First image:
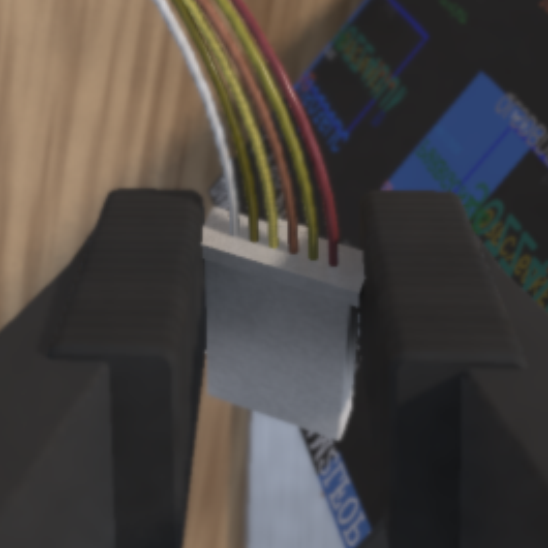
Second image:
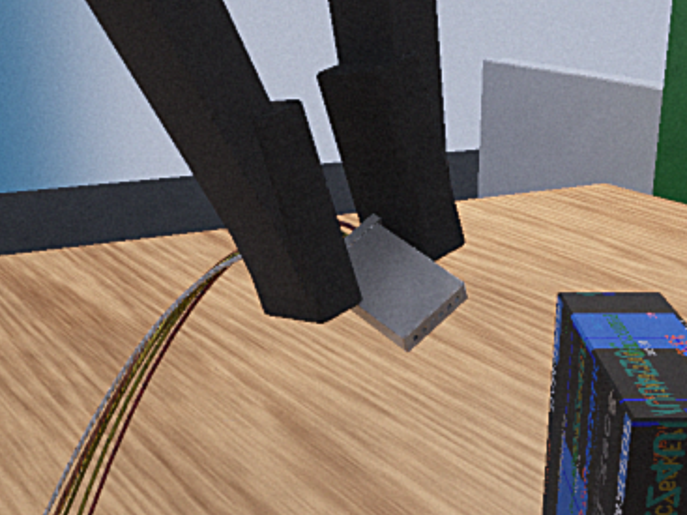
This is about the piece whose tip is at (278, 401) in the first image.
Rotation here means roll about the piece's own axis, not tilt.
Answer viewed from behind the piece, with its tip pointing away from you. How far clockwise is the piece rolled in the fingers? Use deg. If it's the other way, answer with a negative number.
19
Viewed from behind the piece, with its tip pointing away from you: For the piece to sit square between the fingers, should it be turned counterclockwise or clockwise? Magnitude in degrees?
Counterclockwise, 19°
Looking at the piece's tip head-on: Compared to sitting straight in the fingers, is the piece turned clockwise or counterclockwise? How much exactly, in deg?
Counterclockwise, 19°
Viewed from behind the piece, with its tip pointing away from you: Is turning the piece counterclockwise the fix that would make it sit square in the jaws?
Yes
